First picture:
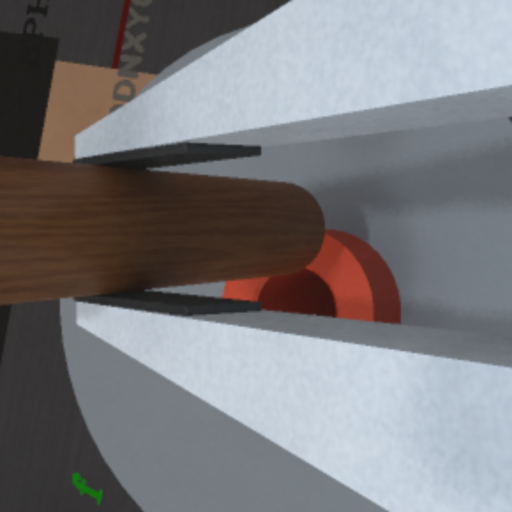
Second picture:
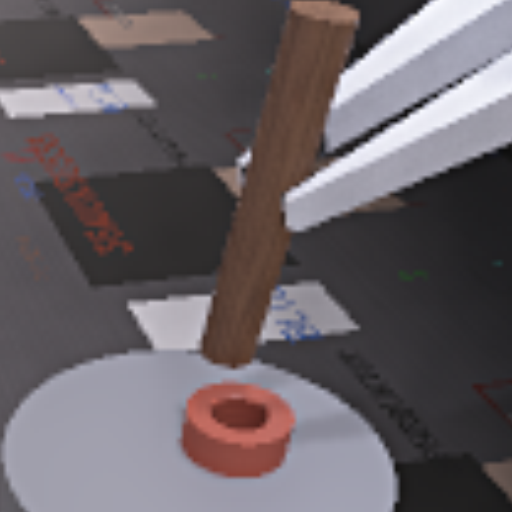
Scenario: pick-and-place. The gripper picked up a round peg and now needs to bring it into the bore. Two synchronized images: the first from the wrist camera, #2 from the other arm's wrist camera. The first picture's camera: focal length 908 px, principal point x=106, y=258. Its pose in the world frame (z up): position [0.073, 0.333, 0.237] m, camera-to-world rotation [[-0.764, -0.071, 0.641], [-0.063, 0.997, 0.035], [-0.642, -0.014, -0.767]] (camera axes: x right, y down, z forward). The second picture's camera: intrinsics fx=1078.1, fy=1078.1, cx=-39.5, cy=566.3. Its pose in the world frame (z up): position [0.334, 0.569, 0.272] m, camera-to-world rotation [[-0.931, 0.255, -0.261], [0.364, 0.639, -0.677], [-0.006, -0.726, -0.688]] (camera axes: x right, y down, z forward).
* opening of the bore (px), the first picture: x=293, y=310
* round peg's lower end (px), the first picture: x=280, y=228
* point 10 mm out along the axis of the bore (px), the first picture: x=267, y=312
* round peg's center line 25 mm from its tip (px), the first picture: x=213, y=229
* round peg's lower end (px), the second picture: x=225, y=352
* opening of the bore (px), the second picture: x=240, y=412
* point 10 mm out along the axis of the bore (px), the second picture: x=245, y=384
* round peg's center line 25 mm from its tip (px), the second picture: x=247, y=279
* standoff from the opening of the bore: 11.4 mm
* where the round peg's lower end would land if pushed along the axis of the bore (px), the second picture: x=220, y=383
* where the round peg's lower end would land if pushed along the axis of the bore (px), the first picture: x=310, y=231
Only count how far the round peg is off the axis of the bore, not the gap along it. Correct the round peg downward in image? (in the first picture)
Yes
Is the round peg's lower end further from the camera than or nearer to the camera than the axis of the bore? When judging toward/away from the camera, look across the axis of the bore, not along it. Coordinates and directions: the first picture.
nearer
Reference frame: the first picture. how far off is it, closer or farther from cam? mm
closer, 3.6 mm
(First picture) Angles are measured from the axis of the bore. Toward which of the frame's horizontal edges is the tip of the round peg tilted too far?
Toward the top edge
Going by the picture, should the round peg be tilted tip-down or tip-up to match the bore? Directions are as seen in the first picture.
tip-down
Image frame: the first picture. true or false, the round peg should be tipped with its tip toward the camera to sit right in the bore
true
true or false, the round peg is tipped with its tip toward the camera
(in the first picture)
false
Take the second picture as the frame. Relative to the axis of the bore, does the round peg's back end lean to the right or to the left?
right
